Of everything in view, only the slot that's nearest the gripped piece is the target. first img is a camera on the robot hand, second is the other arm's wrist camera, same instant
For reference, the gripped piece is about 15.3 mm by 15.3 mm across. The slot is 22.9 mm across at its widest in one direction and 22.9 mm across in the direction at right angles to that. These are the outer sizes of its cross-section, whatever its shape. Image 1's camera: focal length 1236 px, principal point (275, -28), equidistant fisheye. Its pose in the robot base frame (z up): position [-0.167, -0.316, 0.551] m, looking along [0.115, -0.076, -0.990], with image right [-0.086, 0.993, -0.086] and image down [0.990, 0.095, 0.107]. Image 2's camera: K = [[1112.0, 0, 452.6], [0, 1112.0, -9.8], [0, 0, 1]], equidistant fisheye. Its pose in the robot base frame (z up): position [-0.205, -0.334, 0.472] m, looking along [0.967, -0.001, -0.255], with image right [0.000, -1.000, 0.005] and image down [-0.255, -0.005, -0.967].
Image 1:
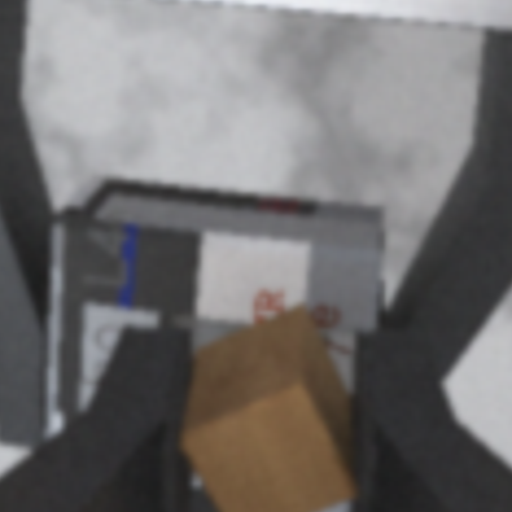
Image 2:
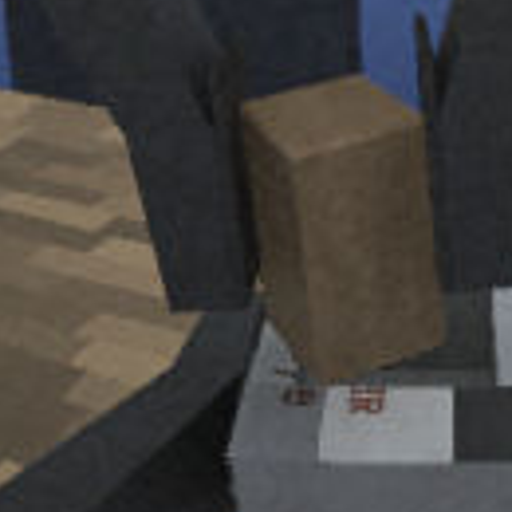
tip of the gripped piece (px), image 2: (354, 337)

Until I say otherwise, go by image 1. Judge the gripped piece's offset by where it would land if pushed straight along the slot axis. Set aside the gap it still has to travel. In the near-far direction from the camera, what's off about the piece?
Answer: It's too near the camera.

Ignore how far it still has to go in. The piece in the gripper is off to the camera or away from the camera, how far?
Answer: To the camera, 6.6 mm.
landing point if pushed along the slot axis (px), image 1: (277, 363)
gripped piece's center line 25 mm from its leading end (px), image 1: (269, 455)
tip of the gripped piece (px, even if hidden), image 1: (275, 372)
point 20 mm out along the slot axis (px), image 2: (396, 183)

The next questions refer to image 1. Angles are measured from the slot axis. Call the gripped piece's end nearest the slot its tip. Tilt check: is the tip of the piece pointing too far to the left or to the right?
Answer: left

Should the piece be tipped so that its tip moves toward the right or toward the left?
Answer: Its tip should move toward the right.

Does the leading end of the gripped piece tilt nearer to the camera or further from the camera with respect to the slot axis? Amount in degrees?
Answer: further, 1°
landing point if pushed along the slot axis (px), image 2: (355, 359)
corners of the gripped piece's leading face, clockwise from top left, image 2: (274, 326), (380, 291), (438, 346), (325, 388)

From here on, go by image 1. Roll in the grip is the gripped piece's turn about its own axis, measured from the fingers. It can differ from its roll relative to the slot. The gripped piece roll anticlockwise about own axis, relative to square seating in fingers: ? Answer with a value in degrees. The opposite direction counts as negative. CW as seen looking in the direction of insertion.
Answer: 27
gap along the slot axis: 3.1 mm

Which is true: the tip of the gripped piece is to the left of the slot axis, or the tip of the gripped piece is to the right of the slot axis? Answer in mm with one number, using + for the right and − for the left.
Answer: 4.1

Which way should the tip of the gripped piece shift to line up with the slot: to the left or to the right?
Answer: left
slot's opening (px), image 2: (400, 330)
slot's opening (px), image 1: (237, 399)

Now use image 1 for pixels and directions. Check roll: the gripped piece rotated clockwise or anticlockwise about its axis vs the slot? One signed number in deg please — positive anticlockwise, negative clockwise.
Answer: 31

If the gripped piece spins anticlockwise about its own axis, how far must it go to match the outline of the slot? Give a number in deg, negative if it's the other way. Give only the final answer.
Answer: -31
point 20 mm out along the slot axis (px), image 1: (219, 466)
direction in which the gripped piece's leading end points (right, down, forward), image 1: [0.03, -0.06, 1.00]
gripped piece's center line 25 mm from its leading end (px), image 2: (333, 141)
